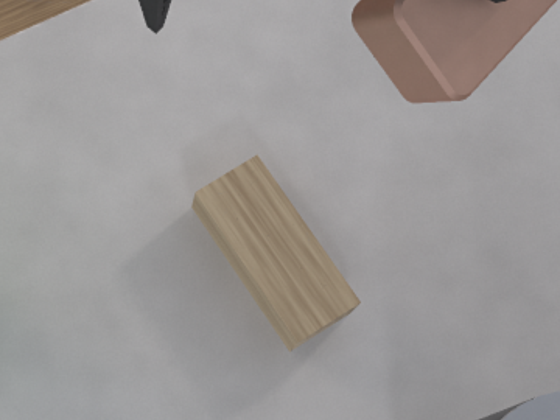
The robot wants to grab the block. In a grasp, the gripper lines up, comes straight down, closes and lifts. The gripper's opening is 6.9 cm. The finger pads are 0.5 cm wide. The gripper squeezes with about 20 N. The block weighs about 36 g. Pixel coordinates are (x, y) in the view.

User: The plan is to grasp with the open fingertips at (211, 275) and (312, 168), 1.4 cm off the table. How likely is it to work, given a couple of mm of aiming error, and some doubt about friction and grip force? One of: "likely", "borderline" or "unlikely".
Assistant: likely
